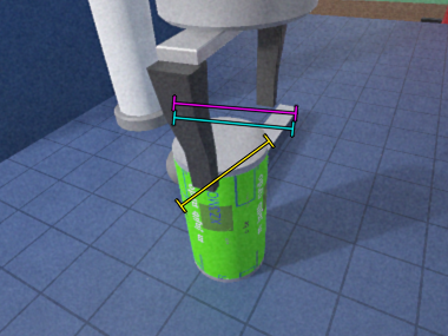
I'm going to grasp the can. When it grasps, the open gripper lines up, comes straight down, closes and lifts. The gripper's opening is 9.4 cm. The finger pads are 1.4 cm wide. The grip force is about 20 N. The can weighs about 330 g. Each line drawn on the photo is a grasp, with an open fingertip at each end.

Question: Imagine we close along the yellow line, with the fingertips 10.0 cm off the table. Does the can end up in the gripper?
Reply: Yes
